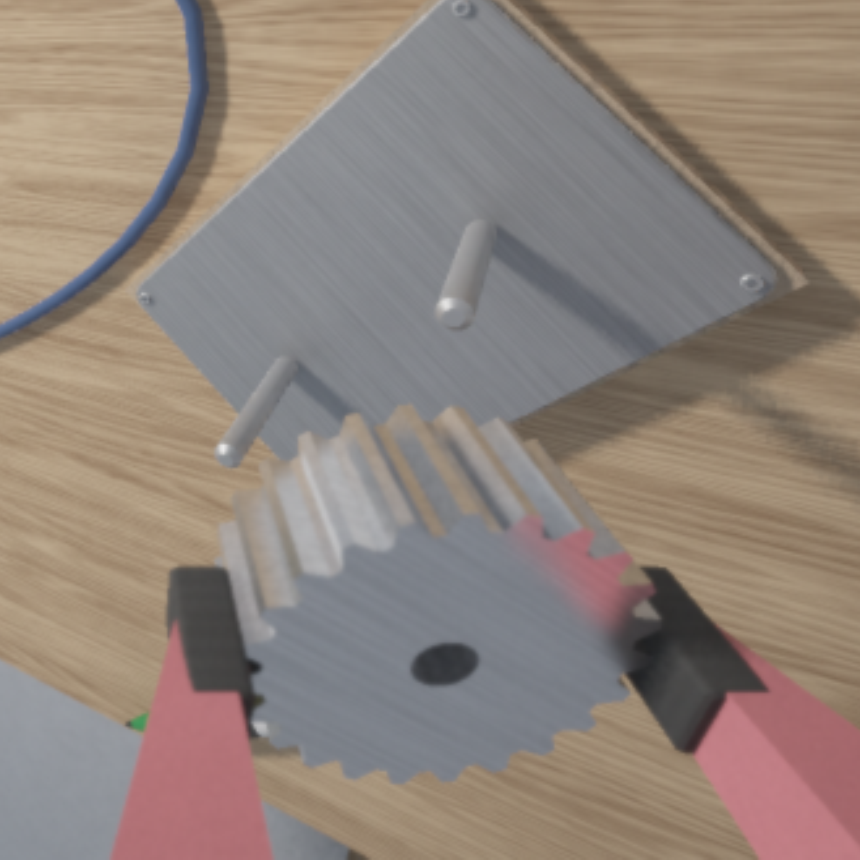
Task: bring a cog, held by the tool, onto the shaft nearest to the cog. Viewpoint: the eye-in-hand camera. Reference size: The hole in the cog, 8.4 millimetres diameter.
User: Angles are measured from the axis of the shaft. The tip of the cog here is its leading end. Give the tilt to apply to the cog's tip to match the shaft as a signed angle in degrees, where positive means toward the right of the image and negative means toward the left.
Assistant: +32°

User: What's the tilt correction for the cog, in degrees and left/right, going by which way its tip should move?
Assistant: 32° right

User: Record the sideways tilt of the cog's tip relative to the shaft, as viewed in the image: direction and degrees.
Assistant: Left, 32°

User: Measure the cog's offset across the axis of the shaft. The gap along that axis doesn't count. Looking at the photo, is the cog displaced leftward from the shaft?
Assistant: No

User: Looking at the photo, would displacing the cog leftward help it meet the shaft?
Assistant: Yes
